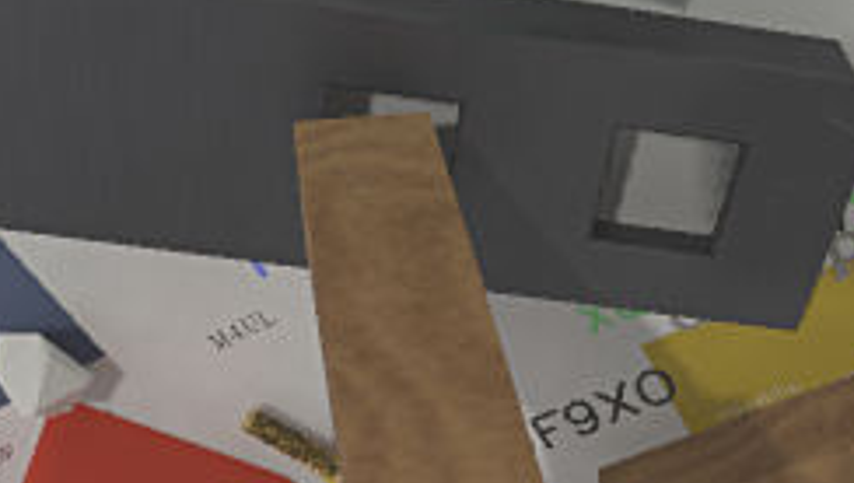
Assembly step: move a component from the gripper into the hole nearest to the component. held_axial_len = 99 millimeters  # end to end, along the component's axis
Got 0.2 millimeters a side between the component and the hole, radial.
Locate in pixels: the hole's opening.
(386, 157)
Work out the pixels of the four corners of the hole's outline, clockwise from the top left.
(326, 87), (460, 106), (441, 222), (316, 205)
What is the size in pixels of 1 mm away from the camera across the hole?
5.6
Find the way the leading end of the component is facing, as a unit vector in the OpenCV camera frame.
[-0.17, -0.70, 0.70]
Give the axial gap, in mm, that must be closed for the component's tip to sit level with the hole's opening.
8 mm
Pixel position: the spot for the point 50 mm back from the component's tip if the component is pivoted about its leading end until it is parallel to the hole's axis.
(344, 367)
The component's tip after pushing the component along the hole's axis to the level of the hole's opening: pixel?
(367, 151)
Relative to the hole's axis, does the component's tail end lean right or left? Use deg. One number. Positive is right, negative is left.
10
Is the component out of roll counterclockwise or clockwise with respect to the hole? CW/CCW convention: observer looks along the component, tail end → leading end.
counterclockwise
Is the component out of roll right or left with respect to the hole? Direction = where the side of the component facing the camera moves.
left
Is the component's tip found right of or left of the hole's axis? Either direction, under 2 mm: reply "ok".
left
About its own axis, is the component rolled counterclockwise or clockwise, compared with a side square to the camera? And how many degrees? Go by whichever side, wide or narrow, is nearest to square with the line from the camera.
clockwise, 8°
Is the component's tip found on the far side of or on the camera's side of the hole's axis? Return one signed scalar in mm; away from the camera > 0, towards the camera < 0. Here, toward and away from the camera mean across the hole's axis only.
-1
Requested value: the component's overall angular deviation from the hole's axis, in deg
10°
